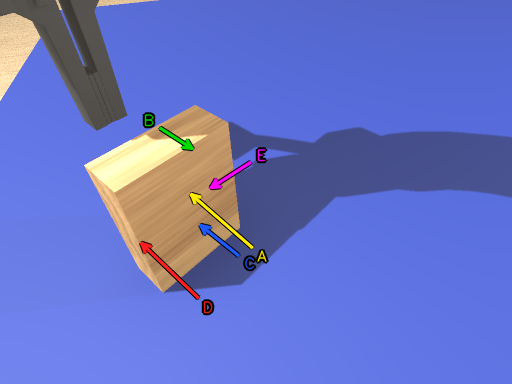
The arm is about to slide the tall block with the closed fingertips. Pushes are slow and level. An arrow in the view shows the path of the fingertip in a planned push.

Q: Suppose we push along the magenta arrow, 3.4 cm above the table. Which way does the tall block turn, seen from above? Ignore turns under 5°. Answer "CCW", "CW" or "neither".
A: neither
